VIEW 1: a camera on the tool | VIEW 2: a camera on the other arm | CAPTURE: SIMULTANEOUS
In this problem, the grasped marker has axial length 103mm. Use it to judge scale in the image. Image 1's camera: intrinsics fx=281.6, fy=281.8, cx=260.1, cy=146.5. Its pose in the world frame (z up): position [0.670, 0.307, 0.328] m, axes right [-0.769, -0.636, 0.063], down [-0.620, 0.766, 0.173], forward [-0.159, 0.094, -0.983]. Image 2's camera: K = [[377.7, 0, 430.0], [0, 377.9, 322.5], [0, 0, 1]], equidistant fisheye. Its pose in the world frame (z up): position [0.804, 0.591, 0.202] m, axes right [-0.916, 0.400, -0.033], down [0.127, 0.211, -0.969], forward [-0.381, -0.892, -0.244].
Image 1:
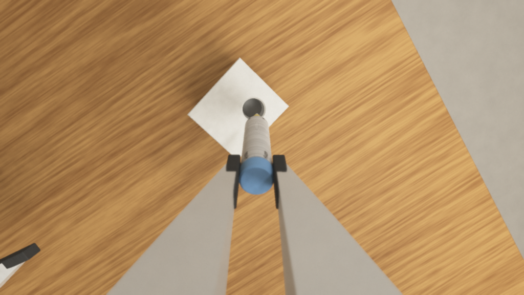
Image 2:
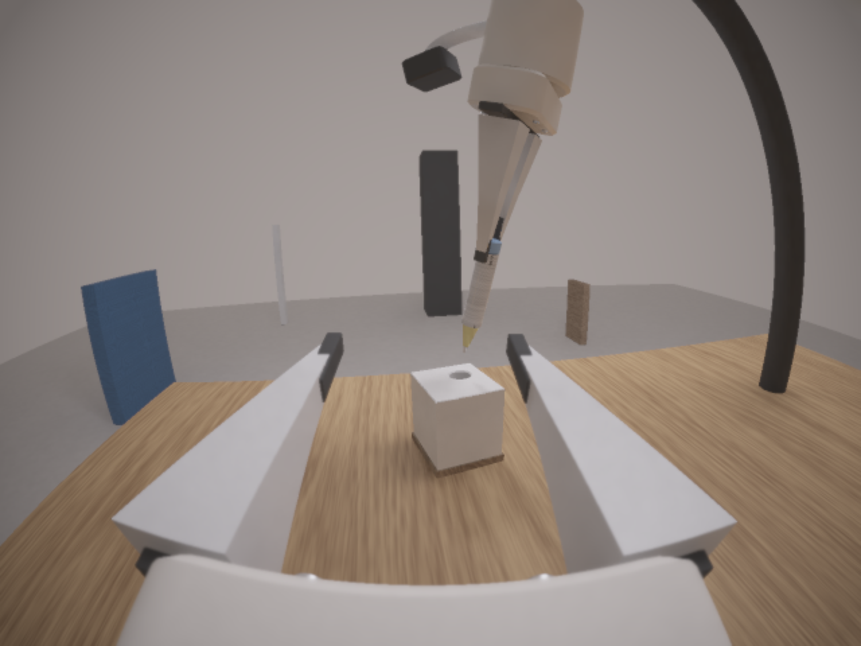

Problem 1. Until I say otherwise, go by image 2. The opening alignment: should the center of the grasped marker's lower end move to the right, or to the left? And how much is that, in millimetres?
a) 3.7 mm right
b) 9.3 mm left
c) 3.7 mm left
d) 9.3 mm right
c
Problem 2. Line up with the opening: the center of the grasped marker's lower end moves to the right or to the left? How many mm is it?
left, 3.7 mm
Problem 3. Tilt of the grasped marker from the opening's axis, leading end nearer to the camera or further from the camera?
further
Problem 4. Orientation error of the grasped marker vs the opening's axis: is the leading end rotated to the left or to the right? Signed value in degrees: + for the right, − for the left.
-13.1
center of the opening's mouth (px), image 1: [253, 109]
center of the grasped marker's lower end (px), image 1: [256, 114]
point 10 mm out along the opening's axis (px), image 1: [253, 109]
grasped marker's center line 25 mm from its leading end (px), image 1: [256, 125]
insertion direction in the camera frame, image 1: [-0.06, -0.17, 0.98]
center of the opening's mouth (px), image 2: [460, 374]
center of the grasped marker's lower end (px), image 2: [464, 352]
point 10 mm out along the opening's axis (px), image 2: [460, 364]
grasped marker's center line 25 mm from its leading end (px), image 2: [470, 327]
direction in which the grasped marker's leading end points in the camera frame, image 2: [-0.18, 0.90, 0.40]
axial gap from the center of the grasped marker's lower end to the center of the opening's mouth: 20.7 mm
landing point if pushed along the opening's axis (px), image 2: [464, 374]
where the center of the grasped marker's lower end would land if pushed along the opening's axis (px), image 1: [255, 112]
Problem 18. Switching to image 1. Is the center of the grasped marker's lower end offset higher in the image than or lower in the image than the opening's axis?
lower
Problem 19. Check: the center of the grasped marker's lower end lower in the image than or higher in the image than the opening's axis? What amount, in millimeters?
lower, 3.2 mm
